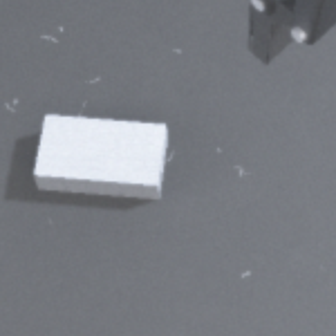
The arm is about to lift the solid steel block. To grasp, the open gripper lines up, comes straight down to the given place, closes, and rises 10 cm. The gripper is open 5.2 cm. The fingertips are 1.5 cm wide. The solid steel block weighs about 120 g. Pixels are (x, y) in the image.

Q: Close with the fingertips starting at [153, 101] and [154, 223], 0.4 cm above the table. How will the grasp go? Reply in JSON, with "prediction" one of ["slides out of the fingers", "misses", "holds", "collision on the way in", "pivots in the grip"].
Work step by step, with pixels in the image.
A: Way in: clear.
The fingers overlap it by 0.9 cm from their tips.
Width at the pads: 2.6 cm
Once gripped, the pads press on it head-on.
Weight: about 120 g
Center of mass: [102, 156], 2.0 cm horizontally from the middle of where it's gripped
The pads can hold that.
Answer: {"prediction": "holds"}
